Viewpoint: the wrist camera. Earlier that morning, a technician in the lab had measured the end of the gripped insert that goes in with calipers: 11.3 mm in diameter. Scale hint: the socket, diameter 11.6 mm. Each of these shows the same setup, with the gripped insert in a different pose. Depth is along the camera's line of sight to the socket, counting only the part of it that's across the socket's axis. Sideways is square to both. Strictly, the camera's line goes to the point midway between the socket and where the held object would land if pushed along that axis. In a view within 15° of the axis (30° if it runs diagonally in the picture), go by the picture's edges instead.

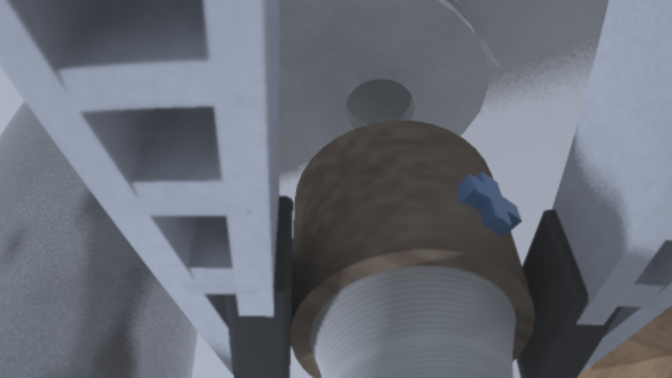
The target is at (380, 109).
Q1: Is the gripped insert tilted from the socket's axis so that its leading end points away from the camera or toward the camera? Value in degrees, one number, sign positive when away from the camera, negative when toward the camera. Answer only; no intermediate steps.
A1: 0

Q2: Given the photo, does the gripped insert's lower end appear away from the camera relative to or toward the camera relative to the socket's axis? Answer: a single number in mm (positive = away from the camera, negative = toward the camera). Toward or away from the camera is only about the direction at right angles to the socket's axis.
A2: 0.0

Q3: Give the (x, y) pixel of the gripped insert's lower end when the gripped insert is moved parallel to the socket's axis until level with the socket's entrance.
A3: (380, 109)

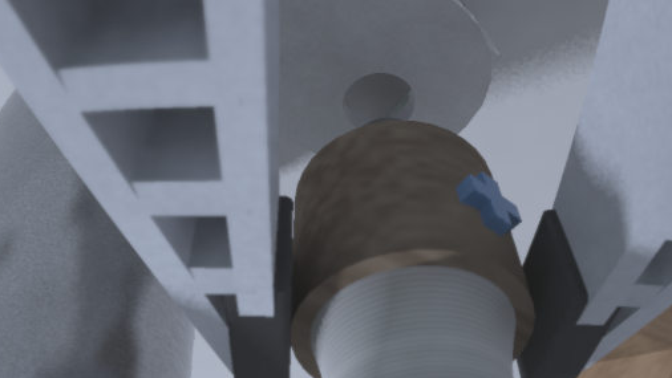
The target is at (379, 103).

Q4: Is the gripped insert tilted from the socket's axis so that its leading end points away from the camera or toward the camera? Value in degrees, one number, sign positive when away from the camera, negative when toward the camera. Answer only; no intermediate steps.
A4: 2

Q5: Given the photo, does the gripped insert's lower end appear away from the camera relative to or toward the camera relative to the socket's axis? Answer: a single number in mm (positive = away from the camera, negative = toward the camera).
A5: 2.6

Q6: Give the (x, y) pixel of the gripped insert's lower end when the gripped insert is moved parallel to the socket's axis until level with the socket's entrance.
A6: (380, 116)

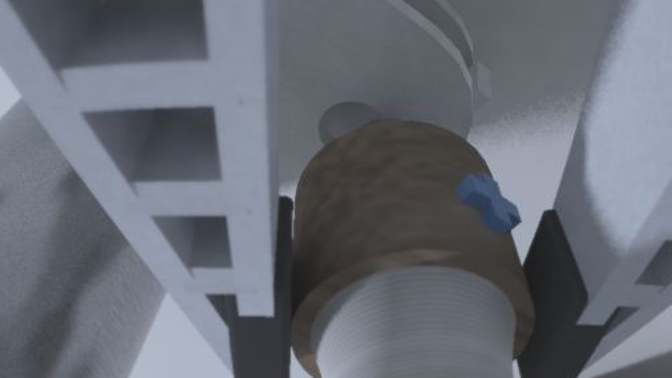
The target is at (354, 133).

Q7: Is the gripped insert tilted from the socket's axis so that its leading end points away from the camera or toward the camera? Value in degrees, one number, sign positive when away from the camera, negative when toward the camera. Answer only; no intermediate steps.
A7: 2

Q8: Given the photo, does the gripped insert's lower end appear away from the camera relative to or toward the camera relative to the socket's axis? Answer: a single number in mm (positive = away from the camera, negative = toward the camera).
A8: -0.9

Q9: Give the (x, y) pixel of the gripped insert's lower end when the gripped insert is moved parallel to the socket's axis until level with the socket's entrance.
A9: (388, 137)

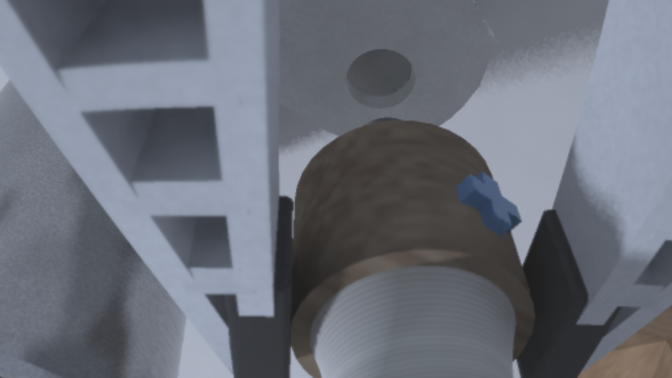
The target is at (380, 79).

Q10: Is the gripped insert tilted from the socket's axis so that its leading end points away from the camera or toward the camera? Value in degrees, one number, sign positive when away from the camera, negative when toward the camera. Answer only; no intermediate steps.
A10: 0

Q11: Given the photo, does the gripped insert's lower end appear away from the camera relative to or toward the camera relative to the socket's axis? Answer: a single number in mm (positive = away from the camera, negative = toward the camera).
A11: 3.7

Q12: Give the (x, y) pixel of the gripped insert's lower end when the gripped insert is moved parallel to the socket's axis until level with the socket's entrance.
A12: (378, 98)

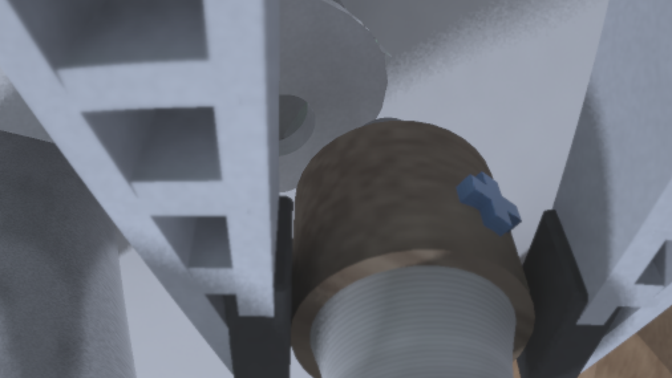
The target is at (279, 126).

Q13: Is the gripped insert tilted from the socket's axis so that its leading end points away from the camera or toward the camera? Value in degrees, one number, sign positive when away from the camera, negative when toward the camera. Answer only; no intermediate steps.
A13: 8

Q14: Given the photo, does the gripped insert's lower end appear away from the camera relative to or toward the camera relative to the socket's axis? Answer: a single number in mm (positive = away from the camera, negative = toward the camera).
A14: 6.8

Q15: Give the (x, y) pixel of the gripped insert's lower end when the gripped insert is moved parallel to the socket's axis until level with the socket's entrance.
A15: (366, 116)

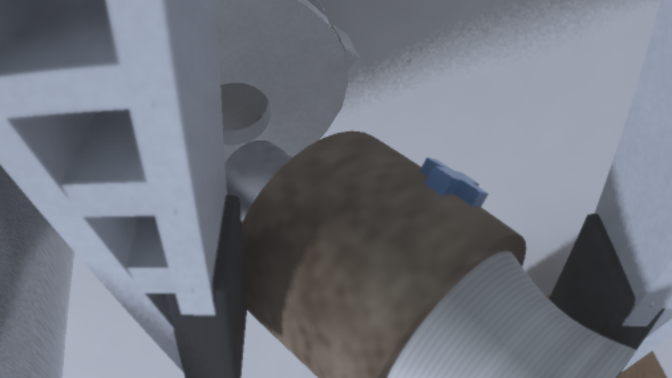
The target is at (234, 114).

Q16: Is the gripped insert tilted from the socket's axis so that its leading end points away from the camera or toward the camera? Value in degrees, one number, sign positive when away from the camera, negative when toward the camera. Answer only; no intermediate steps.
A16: -4

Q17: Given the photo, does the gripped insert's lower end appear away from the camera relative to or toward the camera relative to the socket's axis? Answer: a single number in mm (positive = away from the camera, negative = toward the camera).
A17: 1.2

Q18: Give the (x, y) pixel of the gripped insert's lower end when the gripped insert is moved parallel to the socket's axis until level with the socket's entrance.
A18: (239, 120)

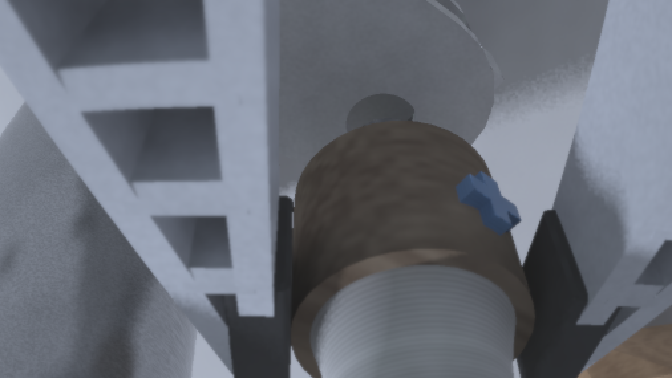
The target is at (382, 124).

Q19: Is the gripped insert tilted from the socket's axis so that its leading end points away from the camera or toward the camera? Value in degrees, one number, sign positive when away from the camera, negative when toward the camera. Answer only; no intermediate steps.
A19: 0

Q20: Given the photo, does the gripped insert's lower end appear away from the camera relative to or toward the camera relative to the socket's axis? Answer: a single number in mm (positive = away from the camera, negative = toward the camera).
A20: 0.1

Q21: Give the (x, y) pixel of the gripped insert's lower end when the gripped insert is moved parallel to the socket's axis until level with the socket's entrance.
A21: (382, 125)

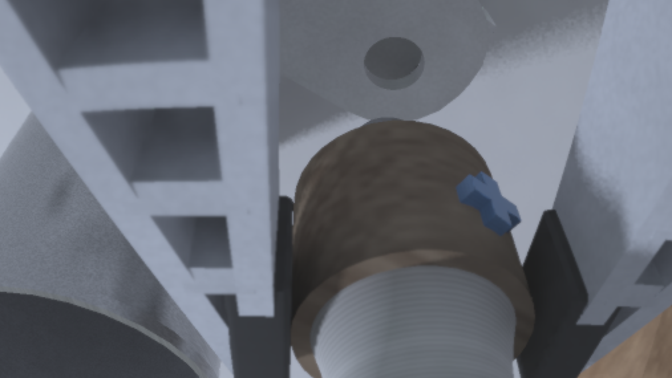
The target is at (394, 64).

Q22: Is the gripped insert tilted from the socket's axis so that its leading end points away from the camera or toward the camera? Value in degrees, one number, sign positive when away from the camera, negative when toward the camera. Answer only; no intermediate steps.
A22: 0

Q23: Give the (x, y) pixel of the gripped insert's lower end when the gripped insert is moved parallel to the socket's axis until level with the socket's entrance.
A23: (371, 63)
